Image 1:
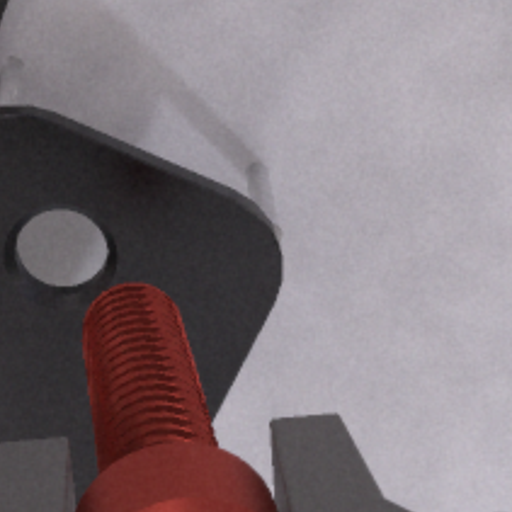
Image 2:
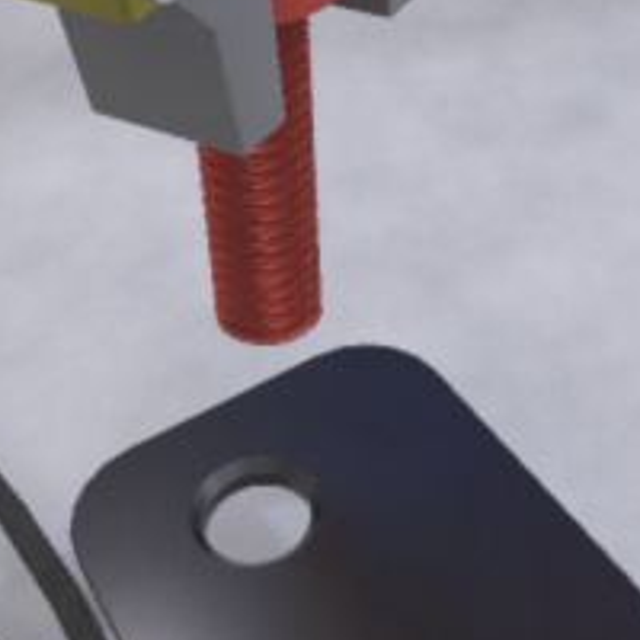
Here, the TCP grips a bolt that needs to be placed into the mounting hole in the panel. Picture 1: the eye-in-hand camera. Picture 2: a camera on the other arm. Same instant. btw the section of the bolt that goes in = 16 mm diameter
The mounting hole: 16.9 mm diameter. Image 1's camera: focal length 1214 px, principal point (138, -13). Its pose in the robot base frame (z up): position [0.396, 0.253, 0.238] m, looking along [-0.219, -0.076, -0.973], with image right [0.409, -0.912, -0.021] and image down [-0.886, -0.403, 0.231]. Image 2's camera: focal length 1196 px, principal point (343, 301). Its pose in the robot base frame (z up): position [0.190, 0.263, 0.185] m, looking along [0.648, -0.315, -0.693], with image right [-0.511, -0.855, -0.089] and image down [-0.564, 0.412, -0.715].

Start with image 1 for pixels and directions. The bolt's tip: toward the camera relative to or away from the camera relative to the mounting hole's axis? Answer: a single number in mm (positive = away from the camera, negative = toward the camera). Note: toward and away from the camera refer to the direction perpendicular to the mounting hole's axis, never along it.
-4.3
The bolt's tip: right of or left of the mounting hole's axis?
right
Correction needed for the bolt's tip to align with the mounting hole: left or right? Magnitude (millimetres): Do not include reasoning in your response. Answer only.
13.2 mm left
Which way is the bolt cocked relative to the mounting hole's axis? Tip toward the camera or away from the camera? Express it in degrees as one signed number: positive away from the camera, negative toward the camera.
+1
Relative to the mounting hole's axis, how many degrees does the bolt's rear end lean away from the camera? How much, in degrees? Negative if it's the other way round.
-1
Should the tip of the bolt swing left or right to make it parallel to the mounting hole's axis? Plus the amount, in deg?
7 deg right
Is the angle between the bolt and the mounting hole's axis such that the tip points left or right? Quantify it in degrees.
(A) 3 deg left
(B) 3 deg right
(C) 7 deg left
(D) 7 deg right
C
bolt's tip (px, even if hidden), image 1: (131, 326)
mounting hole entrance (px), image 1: (60, 257)
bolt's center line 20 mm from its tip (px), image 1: (145, 395)
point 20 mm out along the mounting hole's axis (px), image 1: (50, 311)
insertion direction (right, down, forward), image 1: [0.02, -0.23, 0.97]
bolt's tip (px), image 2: (269, 313)
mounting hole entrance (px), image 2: (255, 509)
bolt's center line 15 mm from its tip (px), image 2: (262, 228)
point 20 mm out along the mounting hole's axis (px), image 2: (235, 426)
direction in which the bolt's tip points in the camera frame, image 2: [0.02, 0.79, 0.61]
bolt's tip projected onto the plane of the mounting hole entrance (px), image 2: (293, 442)
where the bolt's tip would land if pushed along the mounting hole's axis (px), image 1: (135, 243)
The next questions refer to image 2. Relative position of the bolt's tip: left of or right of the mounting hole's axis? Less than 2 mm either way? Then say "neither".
right
